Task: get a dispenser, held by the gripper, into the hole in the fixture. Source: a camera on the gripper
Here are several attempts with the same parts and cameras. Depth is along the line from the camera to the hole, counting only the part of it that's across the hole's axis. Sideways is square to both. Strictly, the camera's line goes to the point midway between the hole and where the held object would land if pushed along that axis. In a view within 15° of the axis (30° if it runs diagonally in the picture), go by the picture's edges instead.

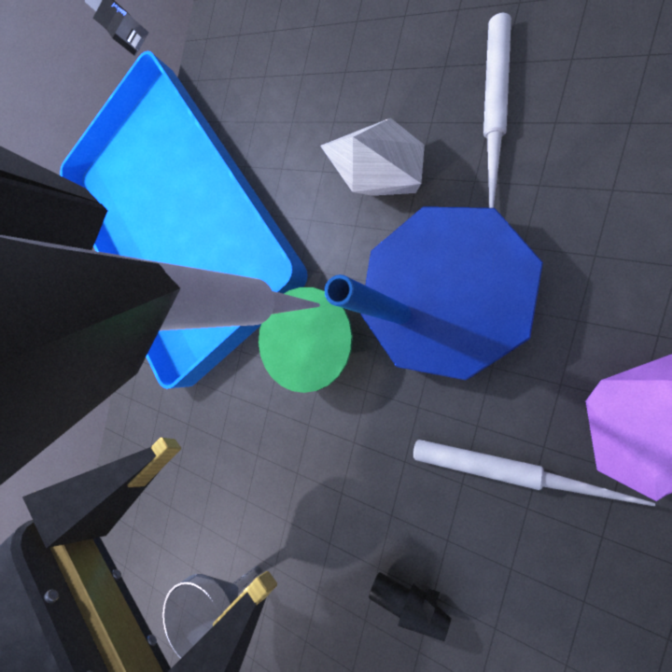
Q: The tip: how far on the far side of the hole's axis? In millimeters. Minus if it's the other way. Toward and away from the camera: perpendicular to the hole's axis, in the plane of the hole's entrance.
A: 5.8
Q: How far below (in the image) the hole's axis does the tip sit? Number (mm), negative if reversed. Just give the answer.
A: 7.6
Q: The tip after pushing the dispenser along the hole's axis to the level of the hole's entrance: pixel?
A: (319, 305)
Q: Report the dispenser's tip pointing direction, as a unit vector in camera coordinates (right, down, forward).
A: [0.30, -0.06, 0.95]

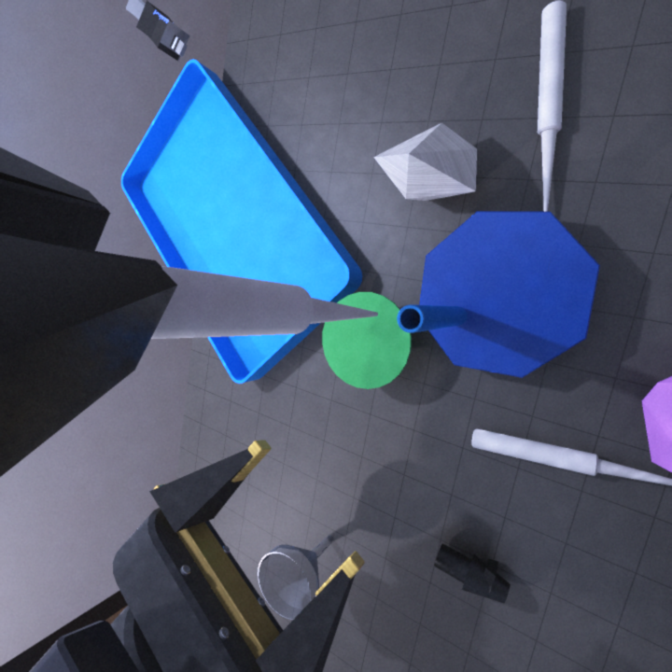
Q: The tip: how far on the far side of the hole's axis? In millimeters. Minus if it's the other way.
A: 2.3
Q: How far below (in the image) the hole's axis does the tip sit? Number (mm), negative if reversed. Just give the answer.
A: -2.3
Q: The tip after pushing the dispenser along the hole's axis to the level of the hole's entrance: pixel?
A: (404, 313)
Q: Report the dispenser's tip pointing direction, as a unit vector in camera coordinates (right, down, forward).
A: [0.51, -0.02, 0.86]

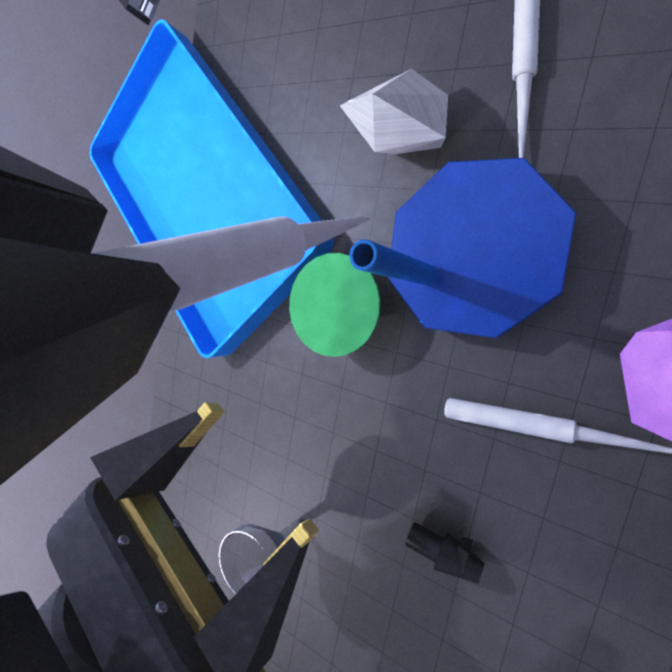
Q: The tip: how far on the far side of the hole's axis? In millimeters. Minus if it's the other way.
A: -2.2
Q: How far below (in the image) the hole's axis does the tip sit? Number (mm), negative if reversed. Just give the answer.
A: -12.5
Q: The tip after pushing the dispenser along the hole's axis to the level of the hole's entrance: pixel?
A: (380, 224)
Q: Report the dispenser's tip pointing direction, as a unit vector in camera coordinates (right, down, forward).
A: [0.48, -0.36, 0.80]

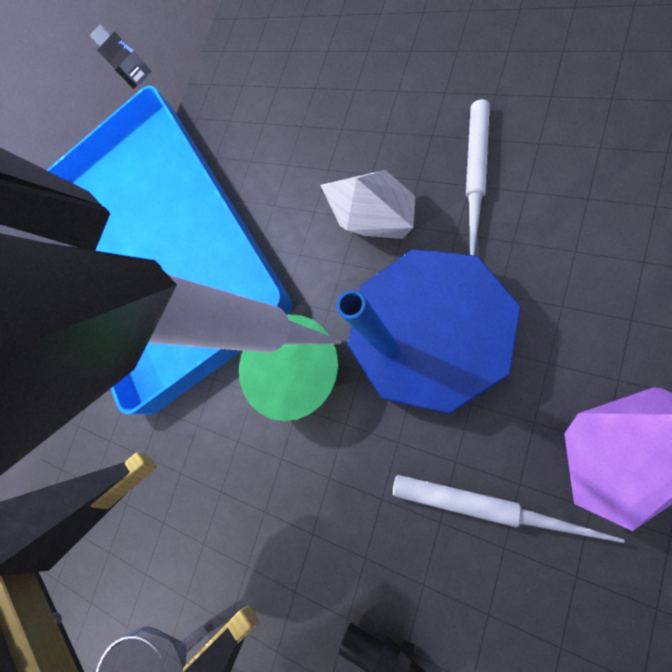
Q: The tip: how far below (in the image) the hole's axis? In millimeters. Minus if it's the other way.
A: 15.3
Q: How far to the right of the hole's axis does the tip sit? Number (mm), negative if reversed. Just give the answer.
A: -3.5
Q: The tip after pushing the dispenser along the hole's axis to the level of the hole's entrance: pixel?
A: (342, 343)
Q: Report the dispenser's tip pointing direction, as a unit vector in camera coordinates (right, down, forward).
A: [0.38, 0.08, 0.92]

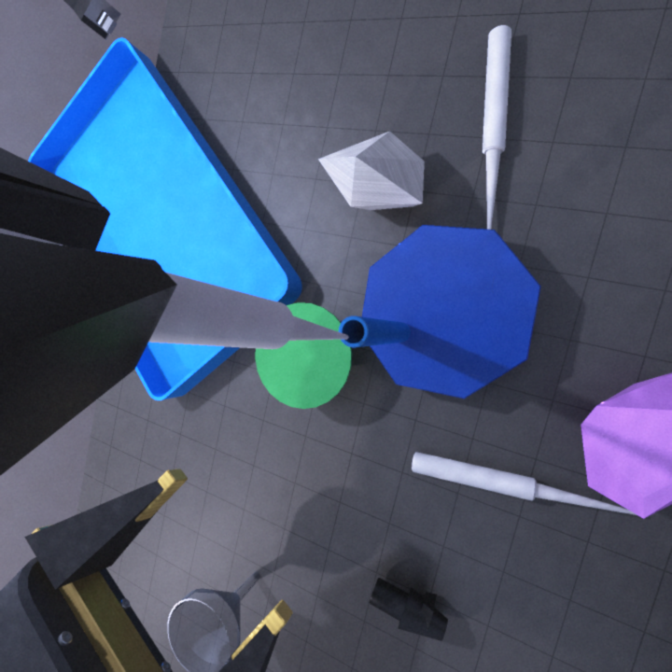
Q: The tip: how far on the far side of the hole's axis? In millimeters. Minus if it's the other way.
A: 1.7
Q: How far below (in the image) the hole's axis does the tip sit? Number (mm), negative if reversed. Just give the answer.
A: 2.0
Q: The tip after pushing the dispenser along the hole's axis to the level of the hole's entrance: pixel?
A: (348, 336)
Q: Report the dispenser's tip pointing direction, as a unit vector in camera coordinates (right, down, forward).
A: [0.41, 0.06, 0.91]

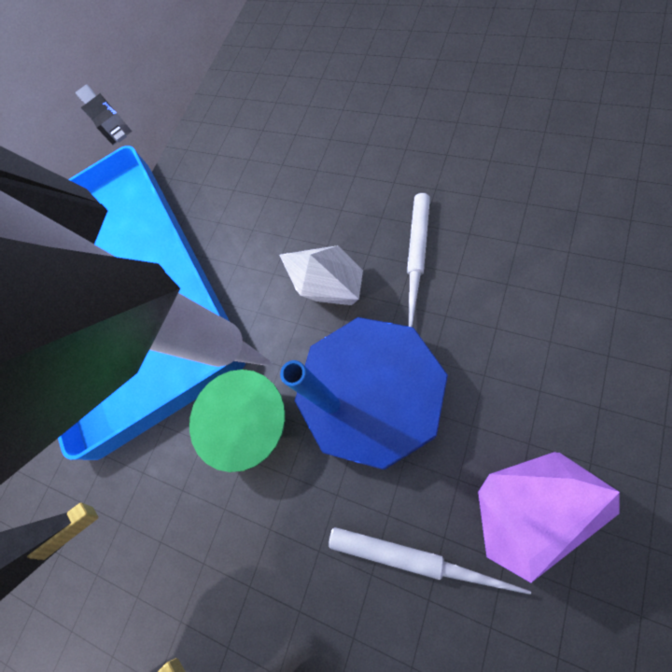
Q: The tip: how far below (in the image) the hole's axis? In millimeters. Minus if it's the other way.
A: 2.4
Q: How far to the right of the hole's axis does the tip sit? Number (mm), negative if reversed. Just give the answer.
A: -1.1
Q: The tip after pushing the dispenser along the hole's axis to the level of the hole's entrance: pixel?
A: (290, 378)
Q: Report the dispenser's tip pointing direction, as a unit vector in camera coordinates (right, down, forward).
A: [0.11, 0.18, 0.98]

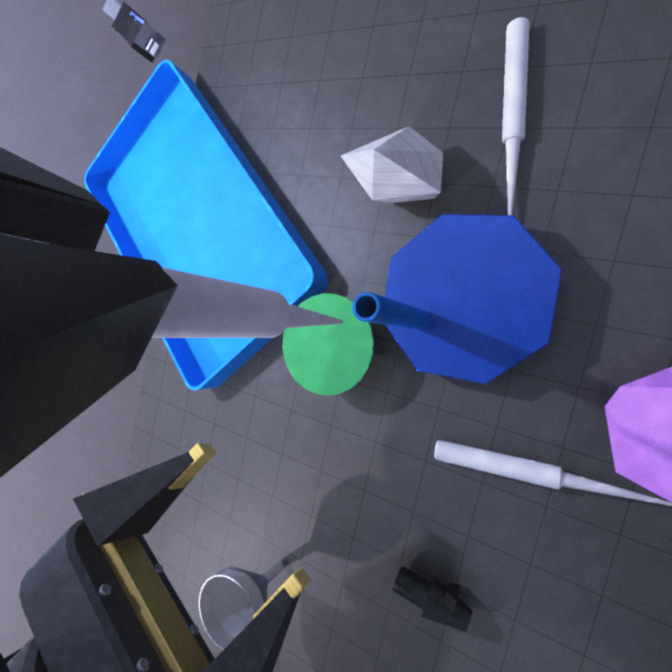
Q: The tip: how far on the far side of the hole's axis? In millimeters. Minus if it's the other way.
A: 3.7
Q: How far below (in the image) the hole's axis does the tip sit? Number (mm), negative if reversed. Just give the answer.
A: 7.2
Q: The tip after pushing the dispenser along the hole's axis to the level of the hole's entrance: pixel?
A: (353, 323)
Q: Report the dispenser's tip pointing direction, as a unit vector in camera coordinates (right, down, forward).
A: [0.39, 0.01, 0.92]
